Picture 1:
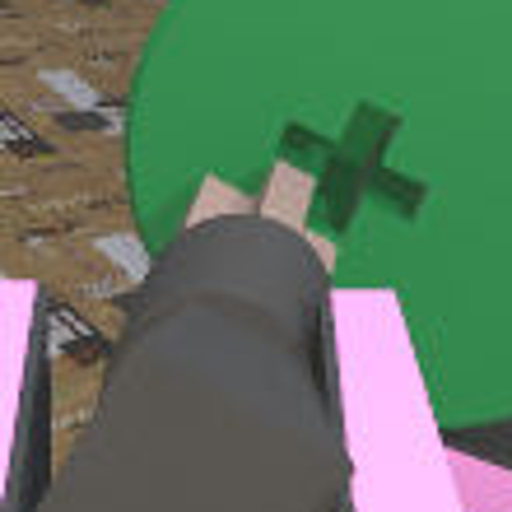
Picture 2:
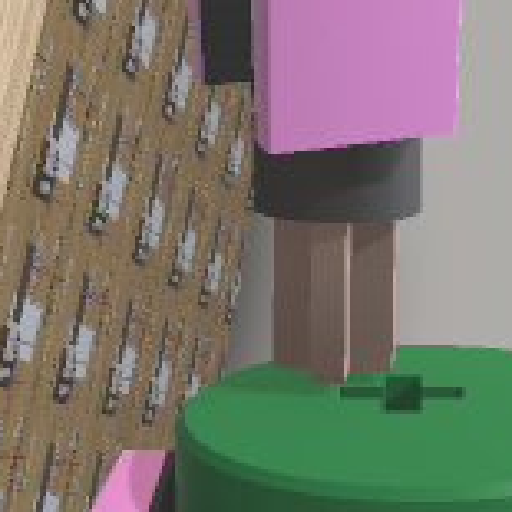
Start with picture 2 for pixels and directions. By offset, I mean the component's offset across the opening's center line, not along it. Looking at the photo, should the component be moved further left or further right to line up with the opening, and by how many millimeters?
Further right, 7.1 mm

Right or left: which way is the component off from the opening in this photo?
It's off to the left.

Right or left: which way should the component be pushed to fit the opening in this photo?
It should be pushed to the right.

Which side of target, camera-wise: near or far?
Far.

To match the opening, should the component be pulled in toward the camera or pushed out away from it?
Pulled in
